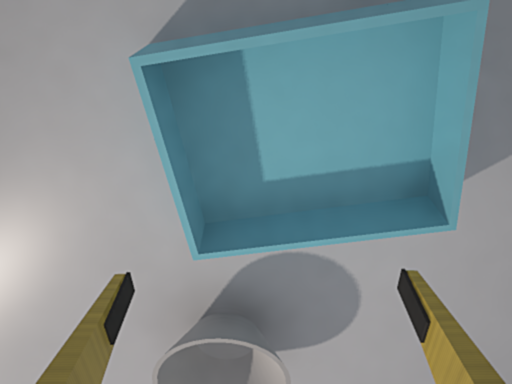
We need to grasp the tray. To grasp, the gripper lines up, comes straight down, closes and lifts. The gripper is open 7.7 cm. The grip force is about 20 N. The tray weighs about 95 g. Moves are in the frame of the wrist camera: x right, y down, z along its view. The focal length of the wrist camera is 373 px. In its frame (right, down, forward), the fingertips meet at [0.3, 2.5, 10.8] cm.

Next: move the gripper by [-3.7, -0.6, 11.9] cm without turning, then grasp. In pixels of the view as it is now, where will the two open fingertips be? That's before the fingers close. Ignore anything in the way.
[136, 224] and [262, 222]

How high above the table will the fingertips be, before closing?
0.7 cm

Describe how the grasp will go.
A finger hits the tray on the way in.

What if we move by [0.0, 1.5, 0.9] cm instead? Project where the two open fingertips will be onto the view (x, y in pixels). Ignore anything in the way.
[143, 321] and [388, 318]

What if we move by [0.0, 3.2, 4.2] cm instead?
[167, 336] and [358, 334]
